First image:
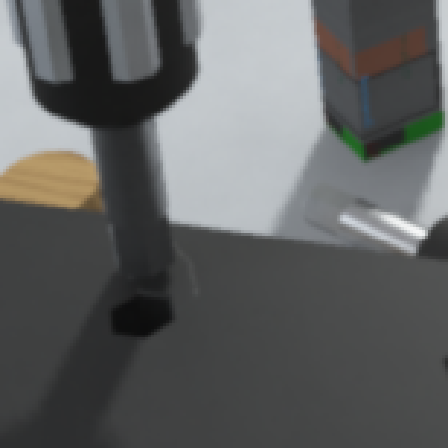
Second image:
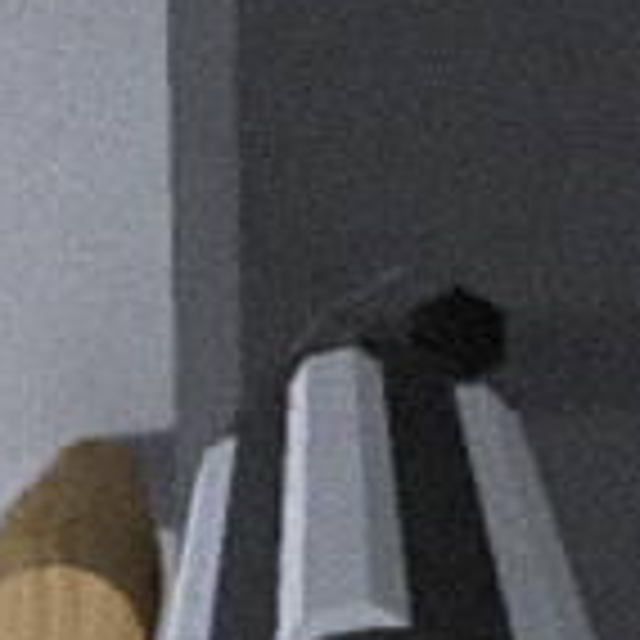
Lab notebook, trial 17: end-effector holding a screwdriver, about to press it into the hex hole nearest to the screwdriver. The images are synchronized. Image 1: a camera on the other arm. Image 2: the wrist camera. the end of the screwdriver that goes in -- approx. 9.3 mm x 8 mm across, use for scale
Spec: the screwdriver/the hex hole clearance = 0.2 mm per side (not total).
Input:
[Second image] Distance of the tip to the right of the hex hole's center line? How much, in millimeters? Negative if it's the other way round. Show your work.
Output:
Tip at [360, 375], hex hole at [458, 337]
Gap along the axis ≈ 1.3 mm
Pushed straight in, it lands at [359, 371]
Its miss has a component of 104.7 px left
Scale that way ≈ 11.02 px/mm
Offset = 104.7 / 11.02 = 9.5 mm
=> -9.5
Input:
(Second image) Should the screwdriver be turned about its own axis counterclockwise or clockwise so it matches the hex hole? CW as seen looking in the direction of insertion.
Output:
Clockwise
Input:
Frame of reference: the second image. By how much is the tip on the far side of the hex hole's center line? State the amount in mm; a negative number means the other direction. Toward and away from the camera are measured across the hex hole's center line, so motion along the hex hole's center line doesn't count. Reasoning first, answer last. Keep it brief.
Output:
The second image: tip at [360, 375], hex hole at [458, 337]
The first image: tip at [144, 262], hex hole at [141, 313]
Let g be the gap along the axis, d the offset away from the second image's camera, and s the offset to the right in the second image
s ≈ -9.5 mm
In the second image it looks -0.5 mm out along the axis: 0.26 g + 0.96 d + 0.09 s = -0.5
In the first image it looks 7.2 mm out along the axis: 0.74 g + 0.13 d - 0.66 s = 7.2
Solving: g = 1.3 mm, d = 0.0 mm
=> 0.0
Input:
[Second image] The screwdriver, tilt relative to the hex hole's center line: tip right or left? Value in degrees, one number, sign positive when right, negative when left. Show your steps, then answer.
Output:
Tip at [360, 375]
50 mm back along its center line: [374, 566]
If it were straight, that would be at [404, 566]
The difference has a component of 28.2 px left
At about 14.87 px/mm, that's 28.2 / 14.87 = 1.9 mm
Its rear end leans asin(1.9 / 50) = 2° that way, so its tip points right
=> 2
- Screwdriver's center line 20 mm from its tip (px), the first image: [127, 153]
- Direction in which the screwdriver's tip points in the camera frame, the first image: [0.04, 0.86, 0.52]
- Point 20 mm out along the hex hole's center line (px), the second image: [484, 396]
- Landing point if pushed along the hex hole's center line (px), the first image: [145, 269]
